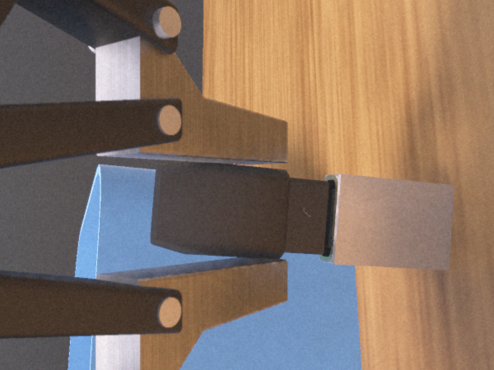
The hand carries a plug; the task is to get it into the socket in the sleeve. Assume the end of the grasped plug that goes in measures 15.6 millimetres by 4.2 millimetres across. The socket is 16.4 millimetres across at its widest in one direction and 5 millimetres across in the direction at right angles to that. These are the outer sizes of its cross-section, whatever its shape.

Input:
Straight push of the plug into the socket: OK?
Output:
Yes. It's lined up and straight, so guide it straight in.
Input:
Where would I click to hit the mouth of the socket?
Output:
[328, 218]
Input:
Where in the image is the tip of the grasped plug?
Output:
[323, 217]
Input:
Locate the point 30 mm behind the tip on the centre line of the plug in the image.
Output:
[184, 206]
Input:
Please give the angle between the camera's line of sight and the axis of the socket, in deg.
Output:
65°
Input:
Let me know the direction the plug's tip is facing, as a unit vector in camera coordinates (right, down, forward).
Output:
[0.95, 0.08, 0.29]
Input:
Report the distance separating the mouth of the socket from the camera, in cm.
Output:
13.0 cm
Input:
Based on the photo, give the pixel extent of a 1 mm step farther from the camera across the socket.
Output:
2.0
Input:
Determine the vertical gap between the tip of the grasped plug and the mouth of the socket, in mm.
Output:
1.2 mm
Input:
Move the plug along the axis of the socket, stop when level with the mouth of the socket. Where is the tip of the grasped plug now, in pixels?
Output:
[328, 218]
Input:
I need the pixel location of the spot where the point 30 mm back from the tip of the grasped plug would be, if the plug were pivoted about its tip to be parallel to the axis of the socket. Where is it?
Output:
[184, 206]
